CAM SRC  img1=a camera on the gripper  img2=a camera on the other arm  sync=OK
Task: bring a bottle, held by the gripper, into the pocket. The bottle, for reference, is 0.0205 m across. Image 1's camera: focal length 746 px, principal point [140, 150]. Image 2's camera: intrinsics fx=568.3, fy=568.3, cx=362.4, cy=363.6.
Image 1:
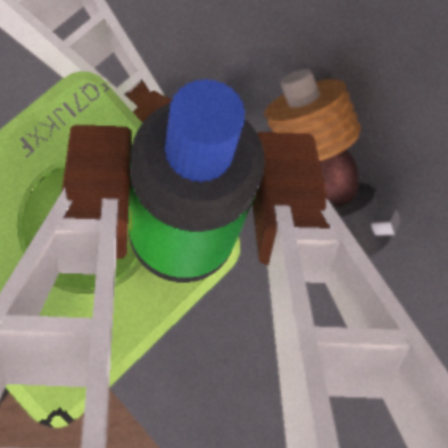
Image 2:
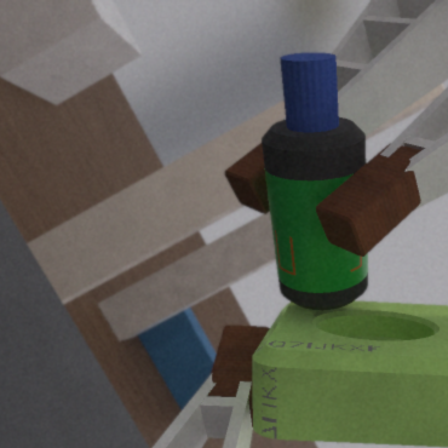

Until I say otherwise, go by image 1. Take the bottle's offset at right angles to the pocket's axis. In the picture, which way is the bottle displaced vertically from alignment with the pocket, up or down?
Down
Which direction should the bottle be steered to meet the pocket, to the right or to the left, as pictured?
It should be steered to the left.
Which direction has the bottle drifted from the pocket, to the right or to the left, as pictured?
It has drifted to the right.
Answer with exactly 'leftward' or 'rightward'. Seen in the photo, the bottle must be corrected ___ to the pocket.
leftward
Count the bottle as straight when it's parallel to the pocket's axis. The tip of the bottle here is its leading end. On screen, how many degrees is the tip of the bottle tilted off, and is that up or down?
17°, down
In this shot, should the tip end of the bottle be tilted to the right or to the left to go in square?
It should be tilted to the left.
